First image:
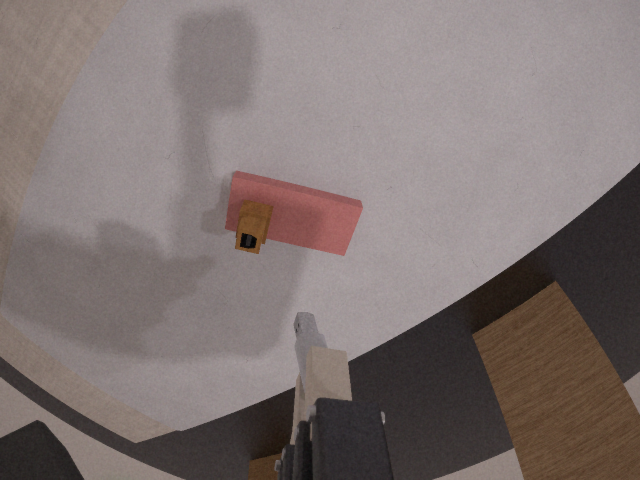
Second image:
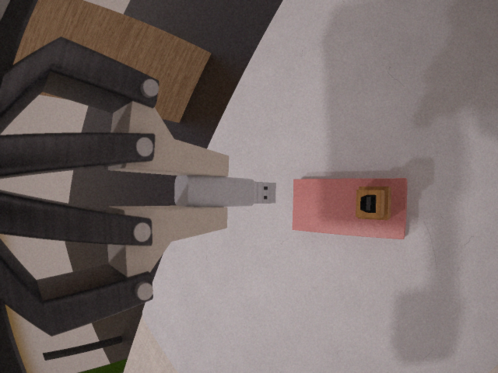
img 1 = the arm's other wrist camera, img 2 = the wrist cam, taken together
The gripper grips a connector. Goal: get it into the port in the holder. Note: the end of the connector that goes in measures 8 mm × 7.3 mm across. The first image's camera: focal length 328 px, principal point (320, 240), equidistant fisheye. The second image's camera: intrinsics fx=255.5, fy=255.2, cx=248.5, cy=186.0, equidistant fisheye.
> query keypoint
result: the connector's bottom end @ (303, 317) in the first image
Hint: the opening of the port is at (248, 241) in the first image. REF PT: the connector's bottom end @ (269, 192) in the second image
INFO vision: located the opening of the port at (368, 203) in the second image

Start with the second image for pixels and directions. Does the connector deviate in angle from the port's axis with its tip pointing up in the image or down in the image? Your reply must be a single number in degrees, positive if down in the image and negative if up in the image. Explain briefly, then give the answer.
Tip at (269, 192)
30 mm back along its center line: (203, 191)
If it were straight, that would be at (215, 191)
The difference has a component of 0.9 px up in the image
At about 3.12 px/mm, that's 0.9 / 3.12 = 0.3 mm
Its tail end leans asin(0.3 / 30) = 1° that way, so its tip points down in the image
Answer: 1
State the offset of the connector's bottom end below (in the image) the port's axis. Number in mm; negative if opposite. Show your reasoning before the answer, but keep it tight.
Tip at (269, 192), port at (368, 203)
Gap along the axis ≈ 39.8 mm
Pushed straight in, it lands at (311, 193)
Its miss has a component of 11.4 px up in the image
Scale that way ≈ 1.98 px/mm
Offset = 11.4 / 1.98 = 5.8 mm
Answer: -5.8
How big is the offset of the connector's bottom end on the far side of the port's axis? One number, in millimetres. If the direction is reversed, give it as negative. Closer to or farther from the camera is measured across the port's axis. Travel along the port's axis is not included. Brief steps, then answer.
The second image: tip at (269, 192), port at (368, 203)
The first image: tip at (303, 317), port at (248, 241)
Let g be the gap along the axis, d the offset away from the second image's camera, and s the offset downward in the second image
s ≈ -5.7 mm
In the second image it looks 37.6 mm out along the axis: 0.21 g + 0.97 d + 0.1 s = 37.6
In the first image it looks 24.3 mm out along the axis: 0.58 g - 0.12 d - 0.8 s = 24.3
Solving: g = 40.4 mm, d = 30.6 mm
Answer: 30.6
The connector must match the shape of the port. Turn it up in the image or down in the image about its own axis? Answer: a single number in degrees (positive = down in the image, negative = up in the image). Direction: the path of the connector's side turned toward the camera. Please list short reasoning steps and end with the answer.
Across its tip, its midline runs from (269, 202) to (270, 183)
Matched to the port, that would run from (269, 202) to (270, 183)
So it's rolled about 0°
Answer: 0
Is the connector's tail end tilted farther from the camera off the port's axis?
yes
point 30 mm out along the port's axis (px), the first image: (236, 280)
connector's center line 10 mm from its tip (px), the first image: (308, 336)
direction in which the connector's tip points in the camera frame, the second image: [0.78, 0.03, 0.62]
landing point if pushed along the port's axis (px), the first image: (305, 261)
